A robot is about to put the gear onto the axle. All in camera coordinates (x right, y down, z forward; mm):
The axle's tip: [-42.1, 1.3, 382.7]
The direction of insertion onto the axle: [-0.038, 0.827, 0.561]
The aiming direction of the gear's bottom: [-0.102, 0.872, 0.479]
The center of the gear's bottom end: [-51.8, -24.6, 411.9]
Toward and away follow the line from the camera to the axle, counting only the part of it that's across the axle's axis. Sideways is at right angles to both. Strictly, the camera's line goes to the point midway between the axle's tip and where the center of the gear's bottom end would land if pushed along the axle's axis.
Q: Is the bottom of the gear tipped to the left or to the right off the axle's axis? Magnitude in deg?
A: 4.3 degrees left
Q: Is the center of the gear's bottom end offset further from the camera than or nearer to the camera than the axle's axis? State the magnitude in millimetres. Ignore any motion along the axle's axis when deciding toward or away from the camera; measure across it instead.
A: 40 mm further
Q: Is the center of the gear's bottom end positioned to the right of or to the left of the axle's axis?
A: Left
